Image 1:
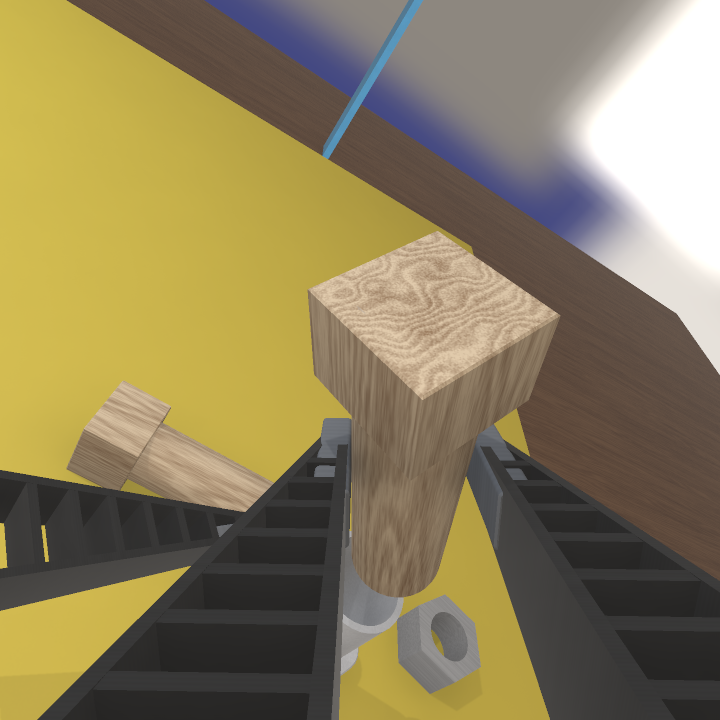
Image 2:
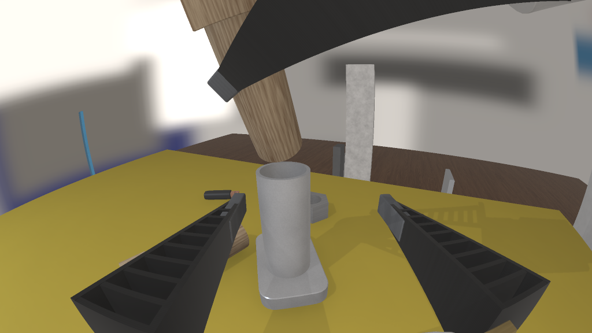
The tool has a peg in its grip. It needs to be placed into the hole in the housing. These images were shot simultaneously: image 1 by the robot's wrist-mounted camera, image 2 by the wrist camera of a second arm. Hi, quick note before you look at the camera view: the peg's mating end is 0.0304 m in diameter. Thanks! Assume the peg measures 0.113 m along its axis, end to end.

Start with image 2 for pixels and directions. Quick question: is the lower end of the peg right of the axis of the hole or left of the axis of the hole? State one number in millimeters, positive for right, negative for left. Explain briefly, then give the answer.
Tip at (279, 144), hole at (283, 169)
Gap along the axis ≈ 15.3 mm
Pushed straight in, it lands at (280, 167)
Its miss has a component of 2.6 px left
Scale that way ≈ 1.51 px/mm
Offset = 2.6 / 1.51 = 1.7 mm
So: -1.7
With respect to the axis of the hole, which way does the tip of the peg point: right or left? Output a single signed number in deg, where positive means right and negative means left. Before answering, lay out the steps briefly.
Tip at (279, 144)
50 mm back along its center line: (256, 77)
If it were straight, that would be at (275, 67)
The difference has a component of 17.9 px left
At about 1.75 px/mm, that's 17.9 / 1.75 = 10.2 mm
Its rear end leans asin(10.2 / 50) = 12° that way, so its tip points right
So: 12
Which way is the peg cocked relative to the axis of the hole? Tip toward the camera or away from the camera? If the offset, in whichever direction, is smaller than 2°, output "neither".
Away
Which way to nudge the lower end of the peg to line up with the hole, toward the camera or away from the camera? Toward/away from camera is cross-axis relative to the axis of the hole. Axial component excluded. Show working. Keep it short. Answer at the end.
Image 2: tip at (279, 144), hole at (283, 169)
Image 1: tip at (395, 551), hole at (362, 579)
Let g be the gap along the axis, d the offset away from image 2's camera, and s the offset to the right in image 2
s ≈ -1.7 mm
In image 2 it looks 16.4 mm out along the axis: 0.94 g + 0.33 d = 16.4
In image 1 it looks 14.5 mm out along the axis: 0.65 g + 0.75 d - 0.13 s = 14.5
Solving: g = 15.5 mm, d = 5.6 mm
So: Toward
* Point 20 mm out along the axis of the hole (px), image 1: (394, 555)
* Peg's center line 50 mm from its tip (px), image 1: (406, 474)
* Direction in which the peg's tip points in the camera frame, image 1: [-0.01, 0.68, 0.73]
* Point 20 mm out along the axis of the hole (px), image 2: (281, 139)
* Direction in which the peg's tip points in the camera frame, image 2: [0.20, 0.63, 0.75]
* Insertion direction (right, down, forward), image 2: [0.03, 0.94, 0.33]
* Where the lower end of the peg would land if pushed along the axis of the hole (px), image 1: (371, 569)
